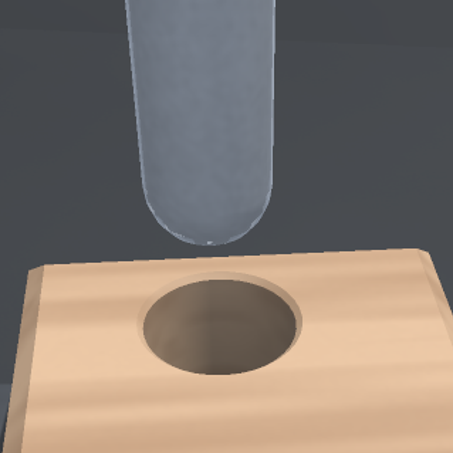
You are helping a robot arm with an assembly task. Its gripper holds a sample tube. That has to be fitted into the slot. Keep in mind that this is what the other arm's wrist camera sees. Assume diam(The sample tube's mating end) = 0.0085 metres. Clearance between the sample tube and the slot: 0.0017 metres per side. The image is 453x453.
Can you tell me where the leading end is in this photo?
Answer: (209, 234)
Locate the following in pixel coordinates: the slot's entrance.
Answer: (219, 320)
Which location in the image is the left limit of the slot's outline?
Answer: (142, 322)
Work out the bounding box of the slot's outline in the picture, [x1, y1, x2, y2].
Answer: [143, 274, 296, 370]
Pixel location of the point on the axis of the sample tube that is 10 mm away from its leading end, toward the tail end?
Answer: (204, 94)
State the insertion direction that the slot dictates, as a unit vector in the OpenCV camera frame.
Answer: [-0.02, 0.72, 0.70]
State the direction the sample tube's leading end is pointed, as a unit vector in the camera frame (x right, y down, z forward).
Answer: [-0.02, 0.72, 0.70]
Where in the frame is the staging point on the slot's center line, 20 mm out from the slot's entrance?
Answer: (211, 68)
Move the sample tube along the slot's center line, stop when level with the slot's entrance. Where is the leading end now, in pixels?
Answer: (213, 342)
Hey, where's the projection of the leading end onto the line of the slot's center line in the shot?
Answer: (216, 213)
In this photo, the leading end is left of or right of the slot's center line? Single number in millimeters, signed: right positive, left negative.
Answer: -0.5
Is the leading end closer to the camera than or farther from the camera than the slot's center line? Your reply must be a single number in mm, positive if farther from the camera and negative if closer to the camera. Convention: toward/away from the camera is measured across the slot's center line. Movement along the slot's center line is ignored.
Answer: -2.7
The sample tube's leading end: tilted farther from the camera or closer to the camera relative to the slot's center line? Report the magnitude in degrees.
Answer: 0°
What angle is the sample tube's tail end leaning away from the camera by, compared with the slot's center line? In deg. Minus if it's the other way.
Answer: 0
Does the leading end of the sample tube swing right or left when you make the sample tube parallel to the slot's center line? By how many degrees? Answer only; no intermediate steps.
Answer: 0°
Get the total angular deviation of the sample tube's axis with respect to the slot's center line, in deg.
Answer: 0°
